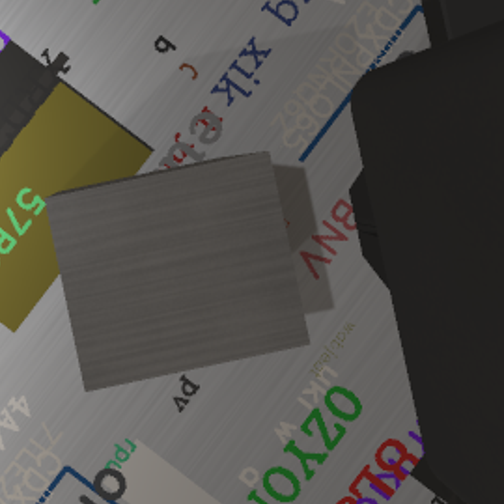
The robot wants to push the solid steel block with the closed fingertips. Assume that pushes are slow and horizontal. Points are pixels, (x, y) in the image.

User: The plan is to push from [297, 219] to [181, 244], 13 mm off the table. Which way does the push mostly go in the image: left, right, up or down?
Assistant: left

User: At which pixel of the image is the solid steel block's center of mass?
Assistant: [163, 254]

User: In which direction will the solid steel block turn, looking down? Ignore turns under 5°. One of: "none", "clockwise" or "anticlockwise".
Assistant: none
